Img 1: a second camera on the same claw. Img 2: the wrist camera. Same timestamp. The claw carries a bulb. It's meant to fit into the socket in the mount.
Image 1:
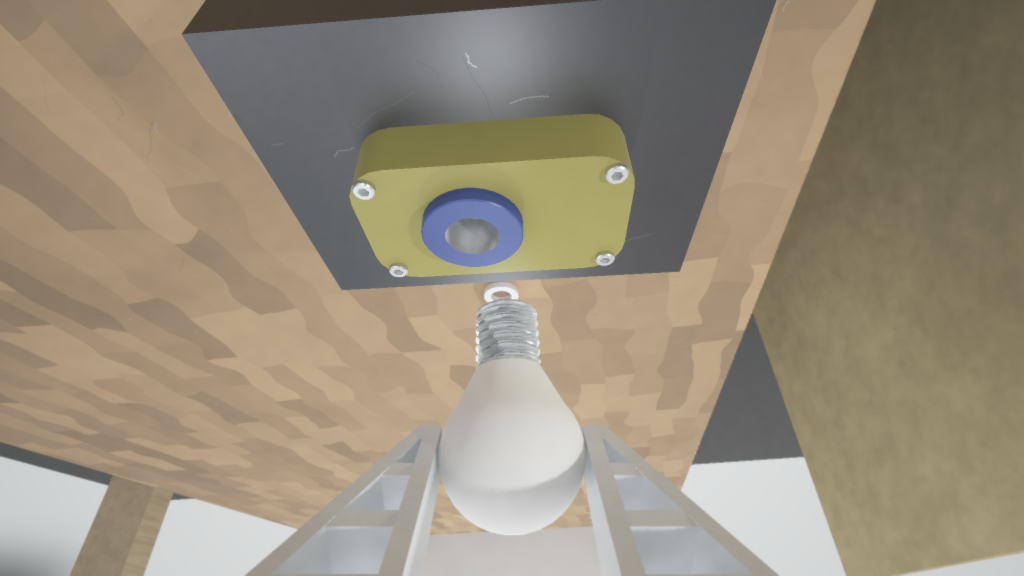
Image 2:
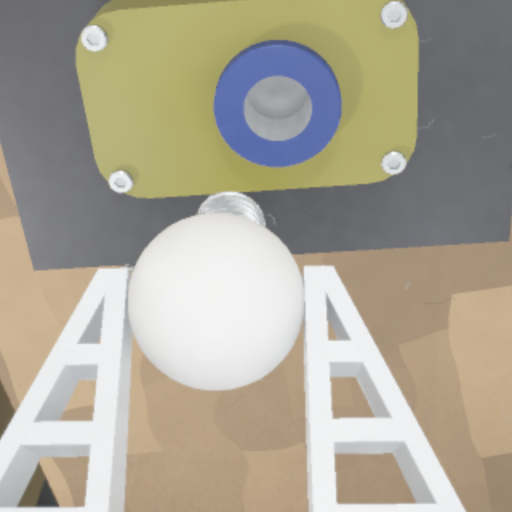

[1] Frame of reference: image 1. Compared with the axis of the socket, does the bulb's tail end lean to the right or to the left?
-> right
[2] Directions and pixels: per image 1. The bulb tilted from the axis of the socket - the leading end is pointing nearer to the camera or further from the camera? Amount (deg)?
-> 4° nearer
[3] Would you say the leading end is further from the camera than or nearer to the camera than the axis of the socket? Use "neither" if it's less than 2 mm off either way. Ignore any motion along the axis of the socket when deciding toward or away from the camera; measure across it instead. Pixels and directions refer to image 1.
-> nearer
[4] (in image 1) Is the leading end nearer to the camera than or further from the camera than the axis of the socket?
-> nearer
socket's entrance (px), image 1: (472, 236)
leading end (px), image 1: (506, 312)
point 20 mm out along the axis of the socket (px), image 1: (470, 295)
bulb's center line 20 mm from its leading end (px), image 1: (509, 398)
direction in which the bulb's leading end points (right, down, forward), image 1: [-0.04, -0.86, 0.51]
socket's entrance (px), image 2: (277, 109)
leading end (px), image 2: (230, 222)
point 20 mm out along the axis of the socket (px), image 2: (278, 143)
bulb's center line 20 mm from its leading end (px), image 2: (222, 269)
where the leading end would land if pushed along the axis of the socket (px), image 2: (237, 156)
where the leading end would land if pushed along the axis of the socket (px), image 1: (505, 207)
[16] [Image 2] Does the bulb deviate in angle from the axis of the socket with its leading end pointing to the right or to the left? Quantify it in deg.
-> 2° right
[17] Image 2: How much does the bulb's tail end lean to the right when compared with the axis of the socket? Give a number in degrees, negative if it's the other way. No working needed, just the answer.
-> -2
